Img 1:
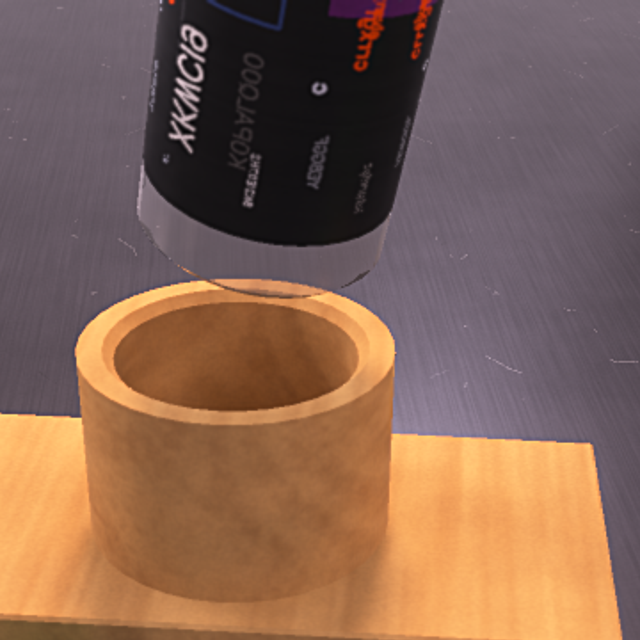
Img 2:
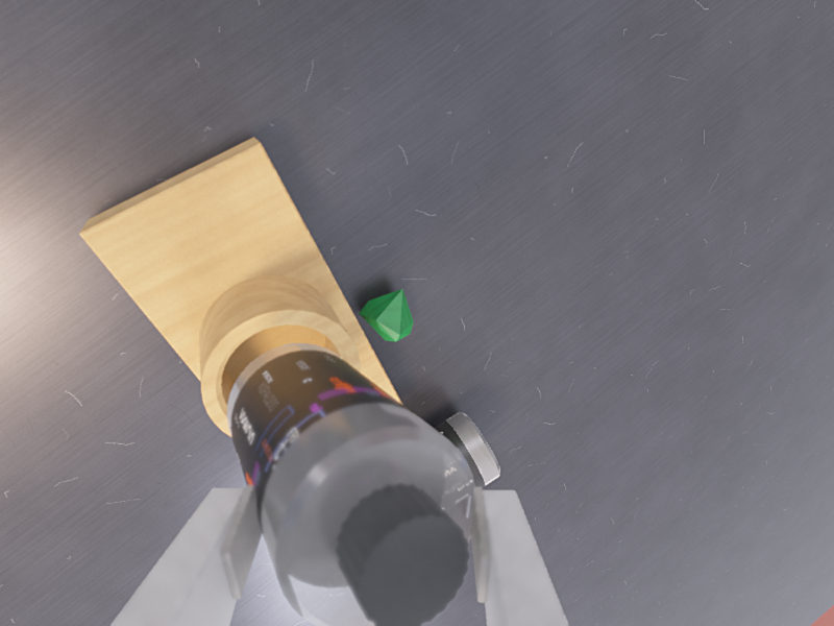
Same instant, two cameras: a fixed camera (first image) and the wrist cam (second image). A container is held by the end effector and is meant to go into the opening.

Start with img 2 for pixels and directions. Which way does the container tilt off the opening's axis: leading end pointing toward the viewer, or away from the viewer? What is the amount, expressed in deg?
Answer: 12 degrees away
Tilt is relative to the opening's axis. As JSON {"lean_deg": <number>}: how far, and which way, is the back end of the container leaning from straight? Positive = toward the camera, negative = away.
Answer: {"lean_deg": 12}
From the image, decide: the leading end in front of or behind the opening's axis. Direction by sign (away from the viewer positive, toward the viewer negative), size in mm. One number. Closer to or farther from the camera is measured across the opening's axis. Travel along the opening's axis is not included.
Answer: -5.1
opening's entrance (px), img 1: (236, 345)
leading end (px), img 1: (260, 231)
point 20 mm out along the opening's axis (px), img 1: (234, 245)
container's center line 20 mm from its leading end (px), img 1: (278, 130)
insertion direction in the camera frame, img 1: [-0.04, 0.84, 0.54]
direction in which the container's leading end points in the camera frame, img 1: [-0.21, 0.72, 0.66]
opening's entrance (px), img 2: (285, 381)
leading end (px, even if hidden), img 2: (294, 405)
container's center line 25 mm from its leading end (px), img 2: (314, 433)
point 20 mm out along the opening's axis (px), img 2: (295, 411)
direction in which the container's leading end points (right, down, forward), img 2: [-0.44, -0.16, 0.88]
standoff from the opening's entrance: 23.5 mm
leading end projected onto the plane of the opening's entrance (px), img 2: (283, 370)
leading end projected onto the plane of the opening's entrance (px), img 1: (261, 350)
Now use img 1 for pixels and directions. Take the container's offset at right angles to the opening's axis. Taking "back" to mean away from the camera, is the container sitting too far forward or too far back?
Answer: too far forward
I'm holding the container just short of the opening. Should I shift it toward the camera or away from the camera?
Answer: I should shift it away from the camera.
